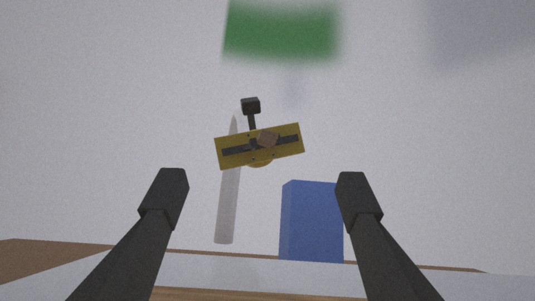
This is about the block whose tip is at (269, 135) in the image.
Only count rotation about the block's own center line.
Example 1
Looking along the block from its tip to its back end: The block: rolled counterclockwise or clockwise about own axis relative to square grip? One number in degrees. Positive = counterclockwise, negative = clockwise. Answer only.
-31
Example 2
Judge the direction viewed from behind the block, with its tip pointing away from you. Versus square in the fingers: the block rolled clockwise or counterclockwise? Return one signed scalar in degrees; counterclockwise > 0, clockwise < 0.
31
